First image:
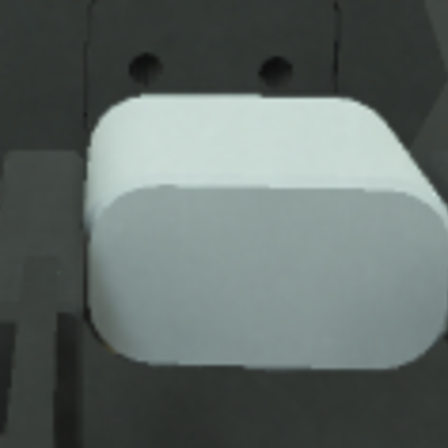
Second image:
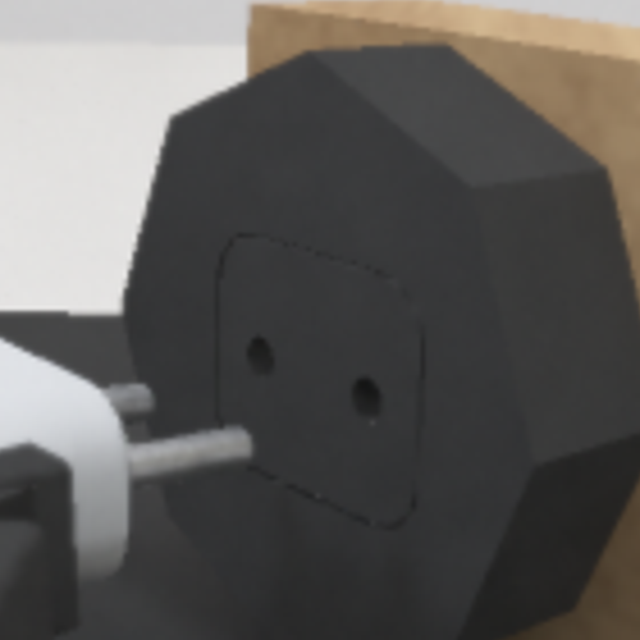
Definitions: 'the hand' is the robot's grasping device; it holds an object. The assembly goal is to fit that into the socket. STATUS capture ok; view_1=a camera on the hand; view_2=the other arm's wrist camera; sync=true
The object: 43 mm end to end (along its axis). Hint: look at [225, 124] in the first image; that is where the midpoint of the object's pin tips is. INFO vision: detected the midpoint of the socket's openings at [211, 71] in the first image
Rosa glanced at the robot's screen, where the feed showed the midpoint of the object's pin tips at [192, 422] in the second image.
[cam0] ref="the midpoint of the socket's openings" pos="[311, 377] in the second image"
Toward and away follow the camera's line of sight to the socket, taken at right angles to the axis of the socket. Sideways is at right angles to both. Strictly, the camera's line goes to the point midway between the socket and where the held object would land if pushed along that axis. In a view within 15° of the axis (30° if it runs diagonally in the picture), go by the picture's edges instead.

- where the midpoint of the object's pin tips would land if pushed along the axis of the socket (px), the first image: [211, 84]
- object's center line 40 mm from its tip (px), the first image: [263, 263]
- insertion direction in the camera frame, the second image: [0.71, -0.14, 0.69]

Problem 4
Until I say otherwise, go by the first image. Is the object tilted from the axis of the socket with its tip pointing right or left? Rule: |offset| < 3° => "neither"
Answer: neither
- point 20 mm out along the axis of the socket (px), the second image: [167, 410]
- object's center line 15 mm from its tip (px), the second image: [72, 445]
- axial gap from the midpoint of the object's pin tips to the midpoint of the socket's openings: 16.7 mm

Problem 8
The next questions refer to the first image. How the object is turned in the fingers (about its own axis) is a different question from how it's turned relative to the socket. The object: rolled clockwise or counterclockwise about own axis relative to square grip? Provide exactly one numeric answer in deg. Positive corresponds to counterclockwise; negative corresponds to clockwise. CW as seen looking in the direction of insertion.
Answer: 0

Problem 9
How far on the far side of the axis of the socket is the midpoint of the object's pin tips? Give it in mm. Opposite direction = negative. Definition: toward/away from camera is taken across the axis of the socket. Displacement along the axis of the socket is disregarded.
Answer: +2.0

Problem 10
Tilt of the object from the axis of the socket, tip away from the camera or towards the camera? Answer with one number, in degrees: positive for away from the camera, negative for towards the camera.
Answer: +2
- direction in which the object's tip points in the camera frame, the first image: [0.05, -0.22, 0.97]
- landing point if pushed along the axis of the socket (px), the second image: [311, 395]

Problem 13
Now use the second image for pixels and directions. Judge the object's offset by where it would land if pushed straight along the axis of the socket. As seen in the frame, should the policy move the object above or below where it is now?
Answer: Above

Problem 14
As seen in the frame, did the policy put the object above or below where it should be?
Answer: Below

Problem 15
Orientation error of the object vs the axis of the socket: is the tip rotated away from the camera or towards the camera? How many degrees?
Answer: towards, 1°
